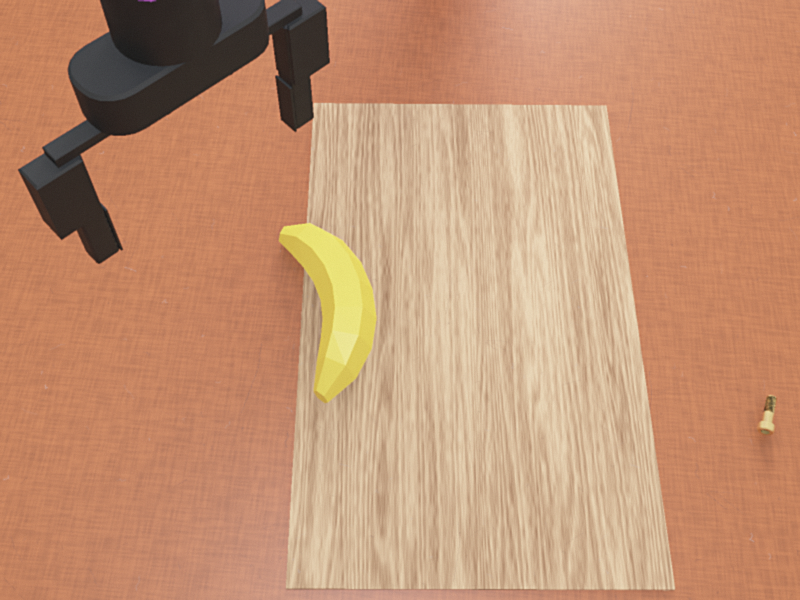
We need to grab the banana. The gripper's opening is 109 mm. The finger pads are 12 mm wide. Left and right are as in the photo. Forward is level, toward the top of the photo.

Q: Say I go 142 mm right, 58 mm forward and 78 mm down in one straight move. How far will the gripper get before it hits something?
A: All the way
